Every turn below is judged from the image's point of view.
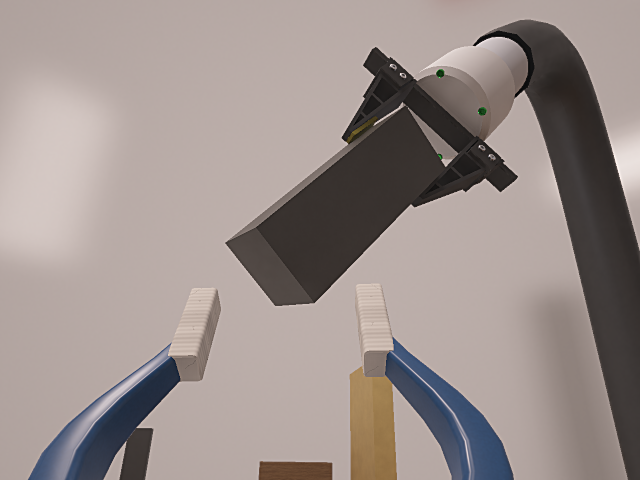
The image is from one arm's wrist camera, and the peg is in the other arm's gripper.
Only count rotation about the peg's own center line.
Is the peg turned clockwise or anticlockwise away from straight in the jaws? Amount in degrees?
Clockwise, 18 deg
